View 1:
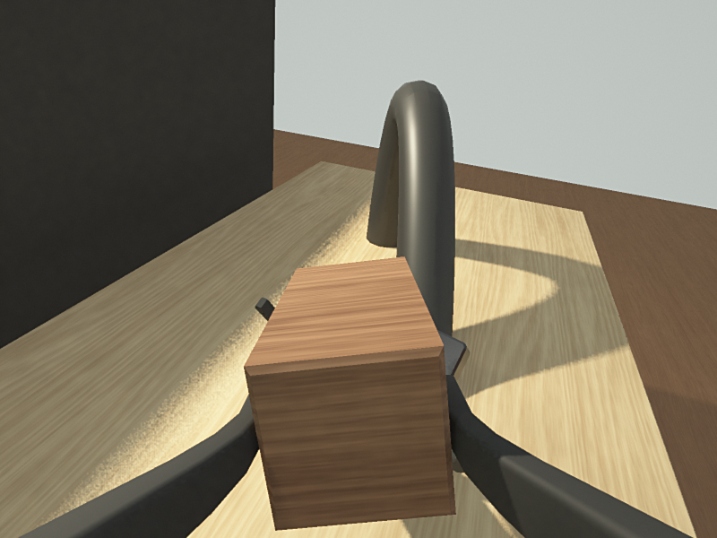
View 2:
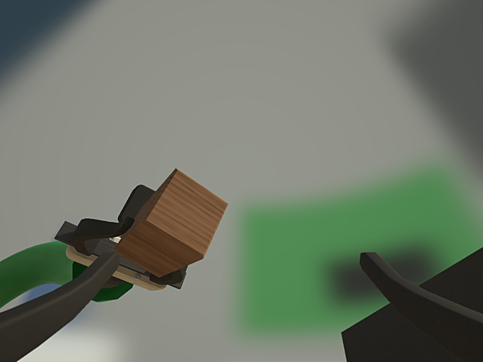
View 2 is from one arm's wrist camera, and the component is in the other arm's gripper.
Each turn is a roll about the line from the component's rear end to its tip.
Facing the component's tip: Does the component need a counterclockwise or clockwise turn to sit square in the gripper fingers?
counterclockwise
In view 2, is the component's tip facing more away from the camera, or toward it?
toward
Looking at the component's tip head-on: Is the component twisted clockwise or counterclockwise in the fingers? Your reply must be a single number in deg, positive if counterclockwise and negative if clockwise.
-7
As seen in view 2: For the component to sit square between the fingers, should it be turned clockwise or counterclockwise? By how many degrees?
7° counterclockwise
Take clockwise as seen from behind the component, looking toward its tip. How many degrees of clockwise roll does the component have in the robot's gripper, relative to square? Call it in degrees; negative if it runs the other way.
-7
